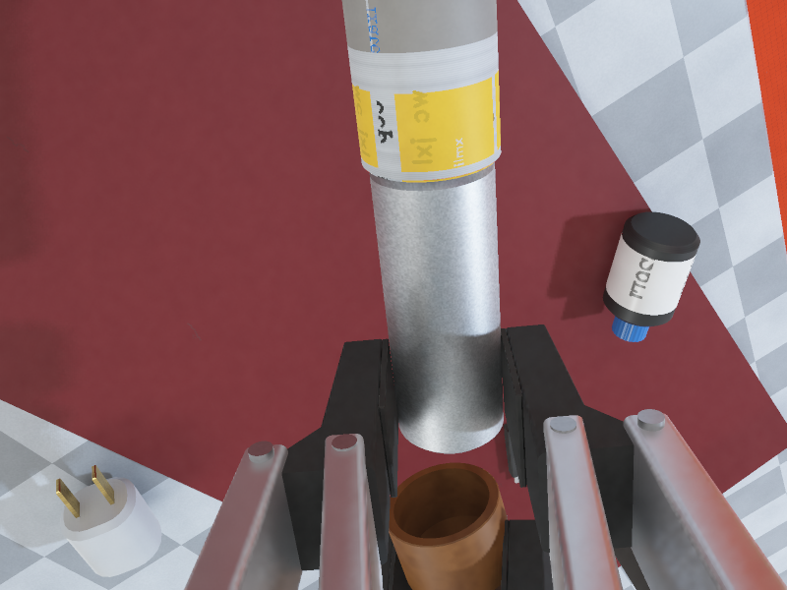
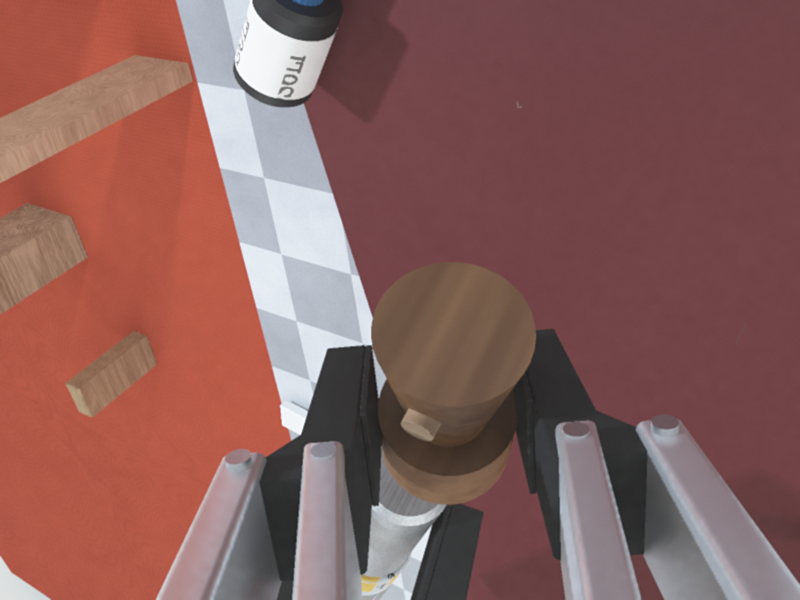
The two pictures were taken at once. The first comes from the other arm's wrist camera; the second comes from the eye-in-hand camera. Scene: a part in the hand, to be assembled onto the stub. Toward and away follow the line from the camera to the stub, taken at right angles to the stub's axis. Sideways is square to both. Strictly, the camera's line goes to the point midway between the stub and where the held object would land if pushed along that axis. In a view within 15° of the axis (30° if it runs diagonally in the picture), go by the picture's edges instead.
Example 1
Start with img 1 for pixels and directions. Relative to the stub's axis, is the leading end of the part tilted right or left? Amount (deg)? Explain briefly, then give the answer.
Leading end at (440, 501)
30 mm back along its center line: (468, 582)
If it were straight, that would be at (448, 580)
The difference has a component of 19.8 px right
At about 3.58 px/mm, that's 19.8 / 3.58 = 5.5 mm
Its back end leans asin(5.5 / 30) = 11° that way, so its leading end points left
Answer: Left, 11 degrees

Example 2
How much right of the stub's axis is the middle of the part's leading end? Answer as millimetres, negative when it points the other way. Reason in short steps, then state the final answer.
Leading end at (440, 501), stub at (451, 424)
Gap along the axis ≈ 26.6 mm
Pushed straight on, it lands at (433, 421)
Its miss has a component of 17.2 px left
Scale that way ≈ 4.09 px/mm
Offset = 17.2 / 4.09 = 4.2 mm
Answer: -4.2

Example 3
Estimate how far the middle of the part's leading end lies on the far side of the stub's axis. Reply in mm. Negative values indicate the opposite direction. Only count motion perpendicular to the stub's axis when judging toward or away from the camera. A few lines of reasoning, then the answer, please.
Img 1: leading end at (440, 501), stub at (451, 424)
Img 2: leading end at (445, 442), stub at (408, 477)
Let g be the gap along the axis, d the offset away from img 1's camera, and s the offset to the right in img 1
s ≈ -4.2 mm
In img 1 it looks 19.8 mm out along the axis: 0.78 g - 0.63 d - 0.01 s = 19.8
In img 2 it looks 11.8 mm out along the axis: 0.36 g + 0.92 d - 0.18 s = 11.8
Solving: g = 26.6 mm, d = 1.6 mm
Answer: 1.6

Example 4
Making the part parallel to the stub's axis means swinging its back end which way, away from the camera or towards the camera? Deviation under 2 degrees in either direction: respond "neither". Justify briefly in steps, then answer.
Leading end at (440, 501)
30 mm back along its center line: (468, 582)
If it were straight, that would be at (448, 580)
The difference has a component of 4.4 px towards the camera
At about 2.9 px/mm, that's 4.4 / 2.9 = 1.5 mm
Its back end leans asin(1.5 / 30) = 3° that way, so its leading end points away from the camera
Answer: Away

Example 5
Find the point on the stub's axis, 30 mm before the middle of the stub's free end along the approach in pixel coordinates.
(458, 514)

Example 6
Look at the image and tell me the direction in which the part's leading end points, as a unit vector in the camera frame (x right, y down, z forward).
[-0.28, -0.86, -0.42]

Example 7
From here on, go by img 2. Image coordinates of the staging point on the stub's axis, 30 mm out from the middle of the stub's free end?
(430, 437)

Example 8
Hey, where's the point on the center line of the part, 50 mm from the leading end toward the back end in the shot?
(451, 346)

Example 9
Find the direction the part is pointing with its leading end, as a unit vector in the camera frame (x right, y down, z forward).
[0.02, 0.52, 0.85]

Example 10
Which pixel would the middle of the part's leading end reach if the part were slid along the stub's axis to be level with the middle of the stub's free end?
(424, 476)

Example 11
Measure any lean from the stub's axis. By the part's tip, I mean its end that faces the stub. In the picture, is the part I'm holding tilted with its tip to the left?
No
